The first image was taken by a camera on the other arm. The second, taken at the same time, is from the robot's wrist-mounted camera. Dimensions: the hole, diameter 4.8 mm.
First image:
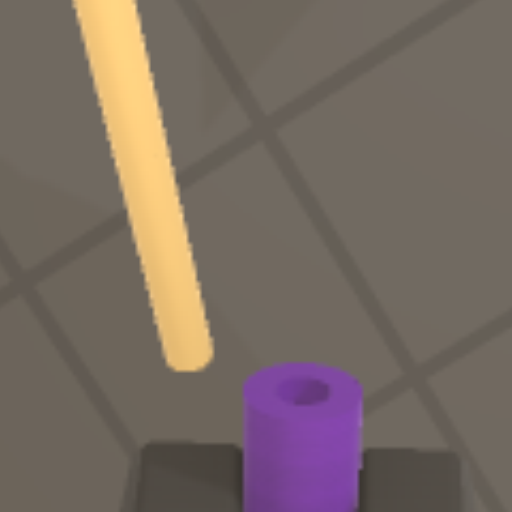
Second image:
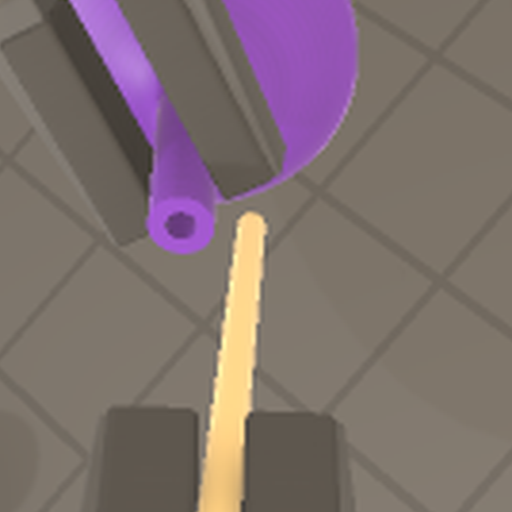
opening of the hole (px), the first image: [302, 391]
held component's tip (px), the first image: [189, 354]
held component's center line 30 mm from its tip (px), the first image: [118, 58]
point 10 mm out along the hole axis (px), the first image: [305, 281]
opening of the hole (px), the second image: [181, 225]
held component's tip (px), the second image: [251, 226]
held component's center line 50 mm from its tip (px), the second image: [238, 344]
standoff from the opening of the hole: 0.8 mm
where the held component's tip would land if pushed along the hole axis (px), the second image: [251, 222]
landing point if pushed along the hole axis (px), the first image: [189, 363]
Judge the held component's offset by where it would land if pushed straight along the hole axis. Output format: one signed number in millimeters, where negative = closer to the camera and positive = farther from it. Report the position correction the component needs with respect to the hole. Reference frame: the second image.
1.3
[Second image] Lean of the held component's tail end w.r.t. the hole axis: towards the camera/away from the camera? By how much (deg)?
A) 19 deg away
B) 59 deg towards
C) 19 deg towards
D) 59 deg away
C
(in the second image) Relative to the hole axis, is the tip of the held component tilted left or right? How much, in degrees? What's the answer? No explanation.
right, 2 deg
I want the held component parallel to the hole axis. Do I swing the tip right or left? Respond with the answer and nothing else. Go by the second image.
left
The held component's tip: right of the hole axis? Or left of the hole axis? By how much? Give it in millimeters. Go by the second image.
right, 10.6 mm
